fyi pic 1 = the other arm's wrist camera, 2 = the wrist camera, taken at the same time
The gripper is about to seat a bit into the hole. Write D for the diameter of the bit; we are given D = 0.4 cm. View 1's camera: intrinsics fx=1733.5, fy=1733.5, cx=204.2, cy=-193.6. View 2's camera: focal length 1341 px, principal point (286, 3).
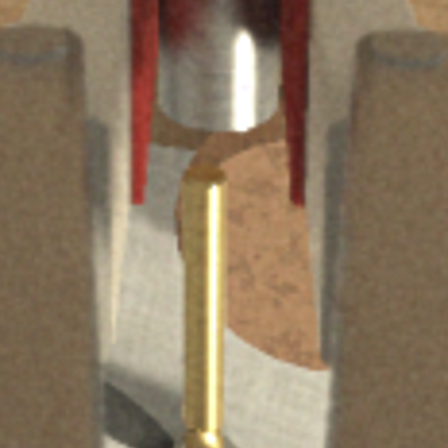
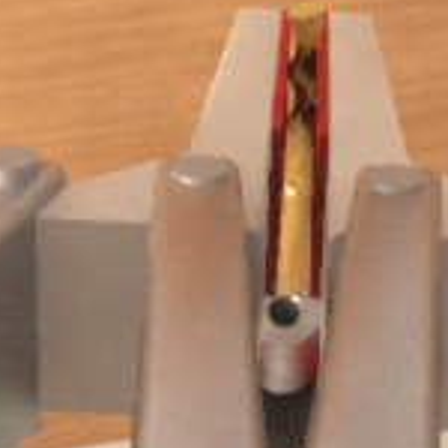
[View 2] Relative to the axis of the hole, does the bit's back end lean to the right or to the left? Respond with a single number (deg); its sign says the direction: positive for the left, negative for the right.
0
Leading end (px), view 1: (205, 173)
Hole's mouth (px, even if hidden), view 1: (218, 100)
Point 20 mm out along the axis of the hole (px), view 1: (216, 291)
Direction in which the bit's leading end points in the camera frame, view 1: [0.01, -0.94, -0.33]
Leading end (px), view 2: (293, 286)
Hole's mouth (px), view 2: (284, 310)
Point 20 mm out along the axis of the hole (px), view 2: (286, 240)
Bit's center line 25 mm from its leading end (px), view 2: (297, 190)
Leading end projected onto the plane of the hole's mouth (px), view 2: (292, 310)
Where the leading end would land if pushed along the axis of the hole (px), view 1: (205, 100)
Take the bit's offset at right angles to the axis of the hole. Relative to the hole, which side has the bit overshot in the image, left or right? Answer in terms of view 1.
Left
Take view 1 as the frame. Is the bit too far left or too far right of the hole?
left
